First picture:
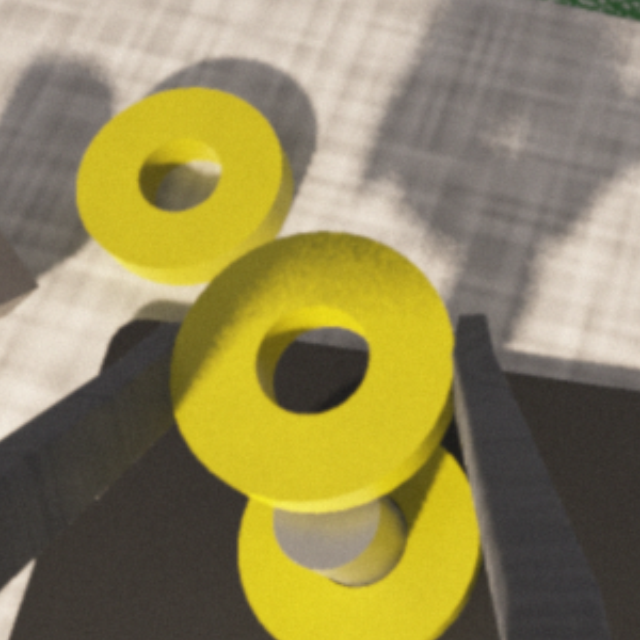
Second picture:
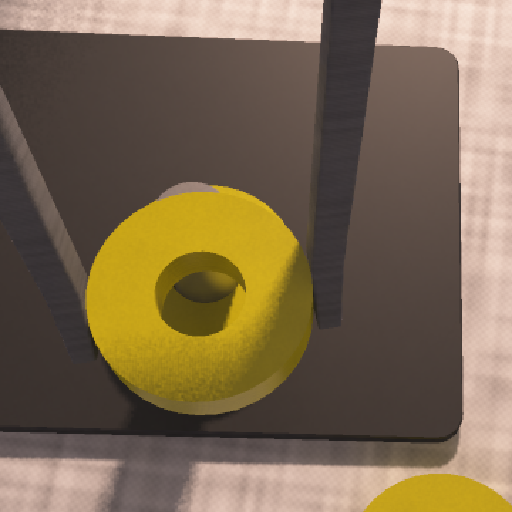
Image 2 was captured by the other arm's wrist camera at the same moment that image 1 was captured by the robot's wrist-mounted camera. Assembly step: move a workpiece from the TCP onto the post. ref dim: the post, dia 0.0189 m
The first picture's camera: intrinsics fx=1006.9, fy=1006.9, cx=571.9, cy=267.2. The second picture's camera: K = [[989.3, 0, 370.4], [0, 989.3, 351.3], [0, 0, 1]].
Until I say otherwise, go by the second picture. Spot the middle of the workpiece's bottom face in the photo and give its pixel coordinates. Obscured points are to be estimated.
(206, 311)
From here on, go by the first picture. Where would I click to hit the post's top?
(326, 514)
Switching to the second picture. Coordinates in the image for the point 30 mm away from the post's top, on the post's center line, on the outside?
(172, 154)
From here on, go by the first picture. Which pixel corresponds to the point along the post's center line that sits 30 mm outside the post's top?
(282, 484)
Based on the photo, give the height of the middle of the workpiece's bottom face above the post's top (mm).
1.7
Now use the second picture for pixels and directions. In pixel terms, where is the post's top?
(190, 217)
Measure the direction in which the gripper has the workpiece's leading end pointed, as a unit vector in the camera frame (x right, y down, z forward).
[-0.04, 0.31, 0.95]
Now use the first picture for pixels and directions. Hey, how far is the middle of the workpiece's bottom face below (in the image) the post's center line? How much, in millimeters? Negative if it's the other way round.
-24.7
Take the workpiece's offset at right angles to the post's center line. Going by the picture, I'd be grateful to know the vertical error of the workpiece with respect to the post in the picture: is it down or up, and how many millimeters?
Up, 24.7 mm
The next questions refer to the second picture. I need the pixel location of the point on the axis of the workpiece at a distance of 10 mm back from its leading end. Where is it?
(200, 295)
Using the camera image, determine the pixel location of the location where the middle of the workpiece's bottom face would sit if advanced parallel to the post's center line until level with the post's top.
(206, 313)
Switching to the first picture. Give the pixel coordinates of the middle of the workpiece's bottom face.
(327, 377)
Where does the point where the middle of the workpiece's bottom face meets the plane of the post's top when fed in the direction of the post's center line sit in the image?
(328, 379)
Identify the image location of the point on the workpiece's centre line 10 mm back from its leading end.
(314, 361)
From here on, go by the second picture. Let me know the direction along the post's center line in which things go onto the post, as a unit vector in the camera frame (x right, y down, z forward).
[-0.04, 0.31, 0.95]
